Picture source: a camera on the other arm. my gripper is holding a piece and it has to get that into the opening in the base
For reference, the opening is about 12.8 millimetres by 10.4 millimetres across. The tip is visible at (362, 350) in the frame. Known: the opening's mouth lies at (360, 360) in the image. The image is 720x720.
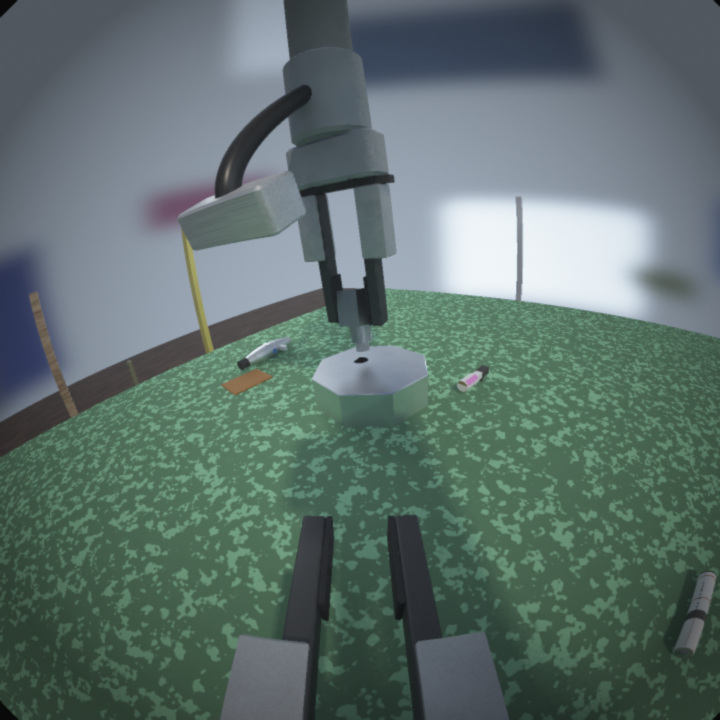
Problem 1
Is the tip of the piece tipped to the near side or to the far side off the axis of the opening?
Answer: Near side
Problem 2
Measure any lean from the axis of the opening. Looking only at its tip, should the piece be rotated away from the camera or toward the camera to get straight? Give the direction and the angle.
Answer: Away from the camera, 12°
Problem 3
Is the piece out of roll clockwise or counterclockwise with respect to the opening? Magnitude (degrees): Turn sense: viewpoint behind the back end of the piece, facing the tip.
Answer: Unclear from this view: probably between 19° clockwise and 16° counterclockwise. I'd look again from closer, or from another side.
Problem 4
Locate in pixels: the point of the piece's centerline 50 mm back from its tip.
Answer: (356, 290)
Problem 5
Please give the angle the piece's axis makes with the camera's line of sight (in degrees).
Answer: 80°
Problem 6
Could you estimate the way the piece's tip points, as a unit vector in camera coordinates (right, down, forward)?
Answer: [0.11, 0.97, 0.20]
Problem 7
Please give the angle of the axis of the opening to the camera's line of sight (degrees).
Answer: 67°
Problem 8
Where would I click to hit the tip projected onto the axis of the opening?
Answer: (359, 350)
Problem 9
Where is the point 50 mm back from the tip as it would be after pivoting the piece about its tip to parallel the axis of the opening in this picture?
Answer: (357, 291)
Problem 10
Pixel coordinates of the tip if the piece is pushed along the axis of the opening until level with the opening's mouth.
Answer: (363, 360)
